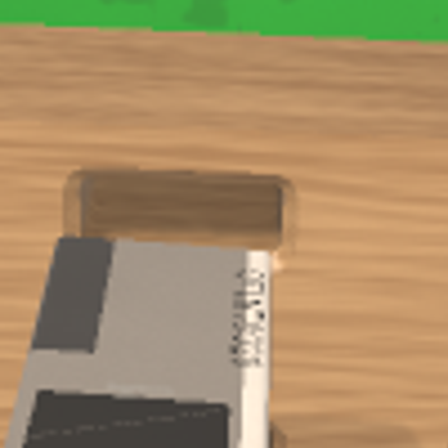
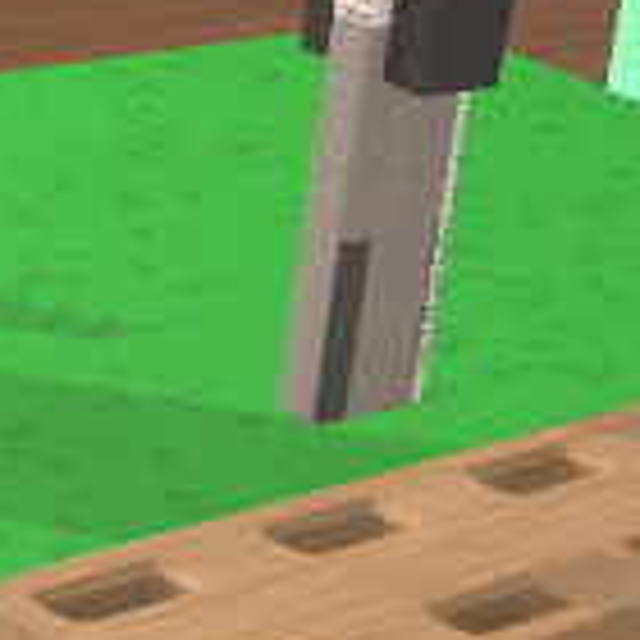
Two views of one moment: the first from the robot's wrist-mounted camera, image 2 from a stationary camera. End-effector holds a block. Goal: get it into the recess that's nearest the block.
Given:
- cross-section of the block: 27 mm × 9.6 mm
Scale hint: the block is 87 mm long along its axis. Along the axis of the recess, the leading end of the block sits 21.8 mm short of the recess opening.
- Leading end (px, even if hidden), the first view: [162, 275]
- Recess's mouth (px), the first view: [180, 220]
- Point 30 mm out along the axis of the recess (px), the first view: [169, 313]
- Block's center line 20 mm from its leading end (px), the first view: [153, 344]
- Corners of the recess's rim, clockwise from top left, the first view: [77, 180], [284, 188], [281, 259], [78, 251]
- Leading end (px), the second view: [348, 408]
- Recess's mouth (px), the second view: [342, 525]
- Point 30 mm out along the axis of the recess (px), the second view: [366, 364]
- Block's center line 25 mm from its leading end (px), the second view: [369, 270]
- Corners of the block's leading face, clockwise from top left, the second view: [281, 411], [383, 389], [414, 404], [313, 427]
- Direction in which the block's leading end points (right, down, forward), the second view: [-0.17, 0.91, 0.38]
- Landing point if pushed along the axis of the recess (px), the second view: [331, 524]
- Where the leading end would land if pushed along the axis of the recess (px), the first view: [171, 210]
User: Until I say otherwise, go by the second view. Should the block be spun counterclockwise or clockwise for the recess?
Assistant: Counterclockwise
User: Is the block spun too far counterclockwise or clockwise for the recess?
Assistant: Clockwise
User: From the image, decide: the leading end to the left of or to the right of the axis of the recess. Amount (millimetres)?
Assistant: 2 mm left
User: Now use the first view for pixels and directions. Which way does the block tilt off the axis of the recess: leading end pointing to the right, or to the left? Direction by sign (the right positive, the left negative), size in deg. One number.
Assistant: 0.0
